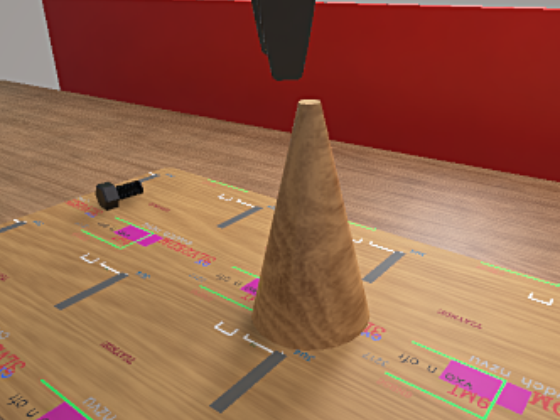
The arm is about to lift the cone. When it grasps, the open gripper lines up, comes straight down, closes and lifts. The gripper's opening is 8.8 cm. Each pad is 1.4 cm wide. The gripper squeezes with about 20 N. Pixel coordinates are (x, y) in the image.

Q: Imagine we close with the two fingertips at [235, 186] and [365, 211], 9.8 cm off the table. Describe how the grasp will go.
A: It slips out as the fingers close.
